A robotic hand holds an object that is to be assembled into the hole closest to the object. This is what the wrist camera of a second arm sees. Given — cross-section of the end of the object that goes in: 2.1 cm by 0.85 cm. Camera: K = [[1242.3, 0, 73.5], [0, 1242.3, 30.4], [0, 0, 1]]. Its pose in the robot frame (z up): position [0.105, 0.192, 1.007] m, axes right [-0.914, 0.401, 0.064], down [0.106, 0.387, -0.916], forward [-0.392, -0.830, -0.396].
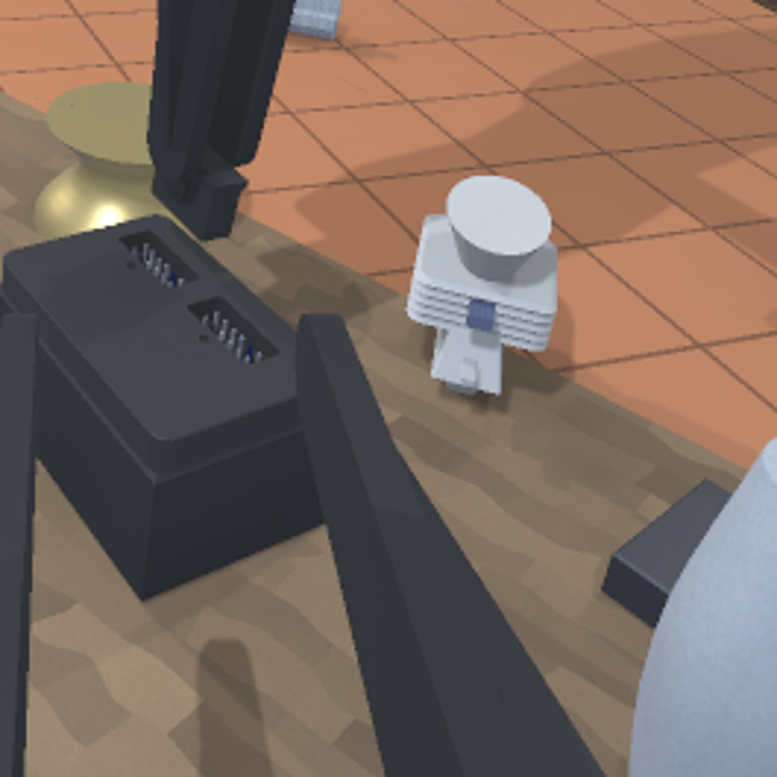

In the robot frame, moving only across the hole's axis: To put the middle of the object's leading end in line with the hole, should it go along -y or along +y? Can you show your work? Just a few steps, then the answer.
Move right ≈ -5.8 mm, along [-0.85, 0.52, 0.00]
Move to the far side ≈ -1.2 mm, along [-0.52, -0.85, 0.00]
y: -5.8 × 0.52 + -1.2 × -0.85 = -2.0 mm
Answer: -y
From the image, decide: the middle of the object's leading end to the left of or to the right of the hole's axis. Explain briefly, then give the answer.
Leading end at (189,213), hole at (158,257)
Gap along the axis ≈ 11.8 mm
Pushed straight in, it lands at (184,258)
Its miss has a component of 25.6 px right
Scale that way ≈ 4.42 px/mm
Offset = 25.6 / 4.42 = 5.8 mm
Answer: Right
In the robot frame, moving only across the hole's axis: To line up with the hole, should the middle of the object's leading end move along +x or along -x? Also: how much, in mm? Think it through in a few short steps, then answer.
Move right ≈ -5.8 mm, along [-0.85, 0.52, 0.00]
Move to the far side ≈ -1.2 mm, along [-0.52, -0.85, 0.00]
x: -5.8 × -0.85 + -1.2 × -0.52 = 5.6 mm
Answer: 5.6 mm +x
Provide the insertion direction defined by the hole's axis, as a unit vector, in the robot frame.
[0.00, 0.00, -1.00]
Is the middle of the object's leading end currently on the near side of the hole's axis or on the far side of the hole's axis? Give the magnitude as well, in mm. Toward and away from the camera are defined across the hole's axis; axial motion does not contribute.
1.2 mm to the far side
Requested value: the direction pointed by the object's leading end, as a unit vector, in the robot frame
[0.07, -0.06, -1.00]
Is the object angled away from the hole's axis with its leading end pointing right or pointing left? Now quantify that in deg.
5° left
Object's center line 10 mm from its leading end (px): (198,175)
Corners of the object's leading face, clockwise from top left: (148,191), (179,185), (231,237), (200,243)
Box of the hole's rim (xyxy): [116, 229, 202, 288]
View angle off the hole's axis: 57°
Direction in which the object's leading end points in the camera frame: [-0.15, 0.89, 0.42]
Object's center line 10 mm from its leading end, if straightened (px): (194,174)
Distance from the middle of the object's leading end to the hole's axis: 5.9 mm
